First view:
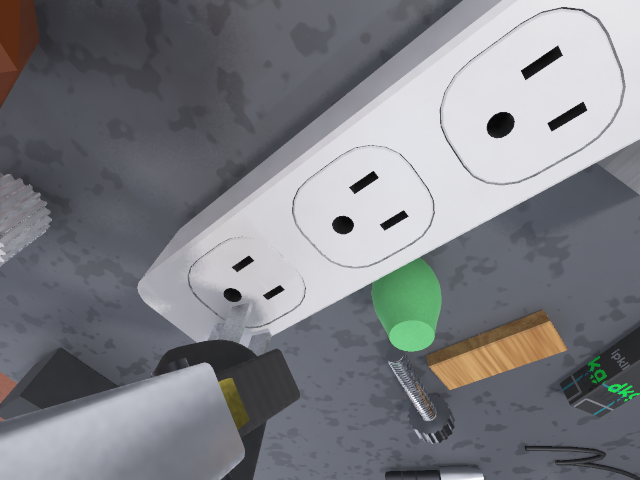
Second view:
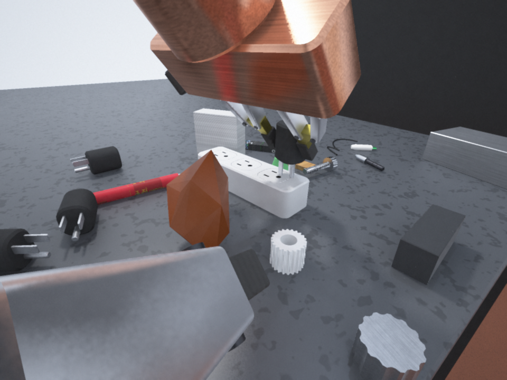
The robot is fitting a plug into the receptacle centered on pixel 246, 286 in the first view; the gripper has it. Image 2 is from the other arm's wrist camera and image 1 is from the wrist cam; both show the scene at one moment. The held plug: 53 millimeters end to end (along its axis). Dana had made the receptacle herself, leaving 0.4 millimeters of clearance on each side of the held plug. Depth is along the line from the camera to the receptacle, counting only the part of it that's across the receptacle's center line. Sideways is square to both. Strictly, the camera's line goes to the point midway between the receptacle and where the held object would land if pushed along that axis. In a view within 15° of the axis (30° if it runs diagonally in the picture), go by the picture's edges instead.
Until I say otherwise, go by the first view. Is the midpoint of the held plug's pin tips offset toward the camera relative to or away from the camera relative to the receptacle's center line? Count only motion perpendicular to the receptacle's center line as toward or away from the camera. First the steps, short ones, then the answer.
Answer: The first view: tip at (238, 323), receptacle at (246, 286)
The second view: tip at (288, 174), receptacle at (274, 175)
Let g be the gap along the axis, d the offset away from the first view's camera, and s the offset to the right in the first view
s ≈ 1.7 mm
In the first view it looks 11.4 mm out along the axis: 0.69 g + 0.73 d - 0.01 s = 11.4
In the second view it looks 0.9 mm out along the axis: 0.9 g - 0.07 d + 0.42 s = 0.9
Solving: g = 1.3 mm, d = 14.4 mm
Final answer: away
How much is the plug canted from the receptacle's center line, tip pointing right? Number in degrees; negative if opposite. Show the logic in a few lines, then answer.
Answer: Tip at (238, 323)
10 mm back along its center line: (228, 349)
If it were straight, that would be at (228, 349)
The difference has a component of 0.4 px left
At about 3.52 px/mm, that's 0.4 / 3.52 = 0.1 mm
Its back end leans asin(0.1 / 10) = 1° that way, so its tip points right
Final answer: 1
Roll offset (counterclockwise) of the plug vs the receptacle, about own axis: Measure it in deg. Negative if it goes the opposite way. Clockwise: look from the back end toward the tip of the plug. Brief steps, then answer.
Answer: Across its tip, its midline runs from (216, 328) to (261, 318)
Matched to the receptacle, that would run from (220, 333) to (256, 313)
So it's rolled about 17° clockwise
Final answer: -17
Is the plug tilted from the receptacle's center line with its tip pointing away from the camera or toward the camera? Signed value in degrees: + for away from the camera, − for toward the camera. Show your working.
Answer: If it were straight, the plug would be seen about 49° from end-on
It's seen about 49° from end-on
Its back end leans 49 - 49 = 0°
Final answer: 0
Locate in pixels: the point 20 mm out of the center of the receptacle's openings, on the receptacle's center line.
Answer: (225, 339)
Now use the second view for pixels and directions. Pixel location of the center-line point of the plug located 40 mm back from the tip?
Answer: (291, 137)
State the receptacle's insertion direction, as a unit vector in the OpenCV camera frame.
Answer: [0.00, 0.88, 0.48]
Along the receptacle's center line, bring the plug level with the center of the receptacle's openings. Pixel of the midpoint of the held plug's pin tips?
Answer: (288, 176)
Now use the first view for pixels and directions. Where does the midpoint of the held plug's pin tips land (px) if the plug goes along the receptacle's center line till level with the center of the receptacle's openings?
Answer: (239, 320)
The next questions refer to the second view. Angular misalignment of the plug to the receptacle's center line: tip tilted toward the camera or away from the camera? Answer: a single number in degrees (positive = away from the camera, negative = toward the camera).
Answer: 1
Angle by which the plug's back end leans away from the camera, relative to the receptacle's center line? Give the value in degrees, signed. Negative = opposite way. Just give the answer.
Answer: -1
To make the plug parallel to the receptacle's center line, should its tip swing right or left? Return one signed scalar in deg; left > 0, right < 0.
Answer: -1
